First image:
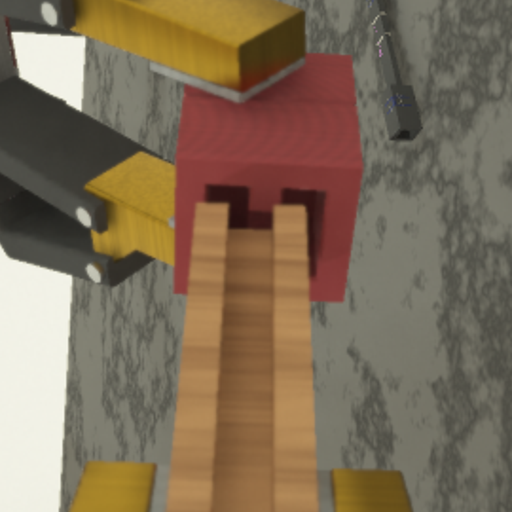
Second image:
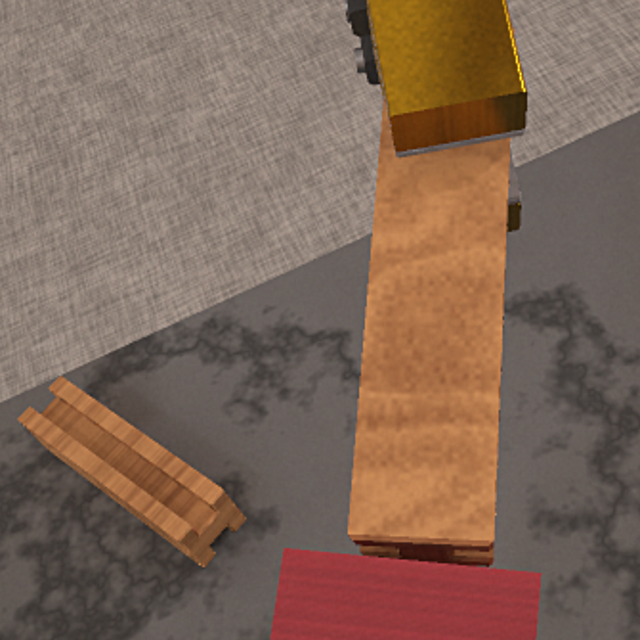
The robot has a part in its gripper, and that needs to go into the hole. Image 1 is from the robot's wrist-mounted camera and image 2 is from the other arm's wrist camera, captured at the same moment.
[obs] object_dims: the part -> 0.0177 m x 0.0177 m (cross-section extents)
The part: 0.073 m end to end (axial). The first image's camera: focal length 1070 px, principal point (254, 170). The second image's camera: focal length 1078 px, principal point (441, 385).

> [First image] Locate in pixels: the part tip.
(249, 245)
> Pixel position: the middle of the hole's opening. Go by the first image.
(263, 234)
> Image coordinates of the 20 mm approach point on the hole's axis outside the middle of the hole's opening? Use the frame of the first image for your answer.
(262, 319)
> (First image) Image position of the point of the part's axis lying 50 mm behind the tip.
(242, 489)
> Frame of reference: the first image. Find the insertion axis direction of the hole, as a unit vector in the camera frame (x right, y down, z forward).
[0.02, -0.61, 0.79]
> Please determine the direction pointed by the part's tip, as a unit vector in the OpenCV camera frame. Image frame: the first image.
[0.01, -0.57, 0.82]
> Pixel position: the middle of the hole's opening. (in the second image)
(422, 578)
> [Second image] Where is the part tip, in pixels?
(424, 554)
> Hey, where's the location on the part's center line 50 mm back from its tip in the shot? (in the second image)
(445, 201)
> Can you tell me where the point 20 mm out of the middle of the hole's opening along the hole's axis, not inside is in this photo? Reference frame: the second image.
(439, 429)
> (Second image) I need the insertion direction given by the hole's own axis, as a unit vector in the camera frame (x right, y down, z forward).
[-0.11, 0.95, -0.30]
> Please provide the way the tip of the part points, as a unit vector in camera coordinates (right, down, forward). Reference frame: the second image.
[-0.06, 0.95, -0.31]
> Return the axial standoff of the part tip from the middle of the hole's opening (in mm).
2.8 mm
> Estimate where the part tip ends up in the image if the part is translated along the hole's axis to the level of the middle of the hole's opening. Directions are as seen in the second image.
(421, 575)
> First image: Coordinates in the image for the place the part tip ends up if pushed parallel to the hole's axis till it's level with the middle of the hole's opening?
(250, 234)
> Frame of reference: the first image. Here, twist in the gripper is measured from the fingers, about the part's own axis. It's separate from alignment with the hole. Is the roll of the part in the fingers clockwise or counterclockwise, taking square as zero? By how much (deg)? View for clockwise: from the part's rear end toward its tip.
0°
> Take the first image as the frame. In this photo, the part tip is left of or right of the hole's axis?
Left
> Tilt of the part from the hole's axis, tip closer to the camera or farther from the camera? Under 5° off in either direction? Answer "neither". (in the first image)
neither
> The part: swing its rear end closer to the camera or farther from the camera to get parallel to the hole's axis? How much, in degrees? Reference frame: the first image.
Farther, 3°
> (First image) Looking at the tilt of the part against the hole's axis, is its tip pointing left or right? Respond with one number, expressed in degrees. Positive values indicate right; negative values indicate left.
0
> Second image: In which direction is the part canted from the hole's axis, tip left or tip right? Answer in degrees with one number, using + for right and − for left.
3
